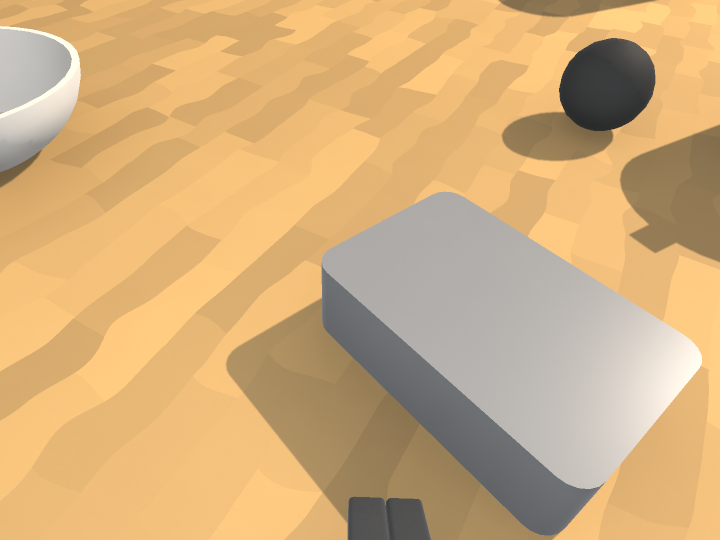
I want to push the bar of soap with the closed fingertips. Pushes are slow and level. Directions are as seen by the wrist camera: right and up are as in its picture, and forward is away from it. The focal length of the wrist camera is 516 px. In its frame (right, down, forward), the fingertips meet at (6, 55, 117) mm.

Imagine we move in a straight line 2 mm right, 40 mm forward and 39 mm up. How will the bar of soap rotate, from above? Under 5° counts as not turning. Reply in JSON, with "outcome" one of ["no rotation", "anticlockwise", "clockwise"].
{"outcome": "clockwise"}

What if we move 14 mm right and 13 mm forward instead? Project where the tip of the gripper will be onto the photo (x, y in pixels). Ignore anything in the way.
(437, 491)
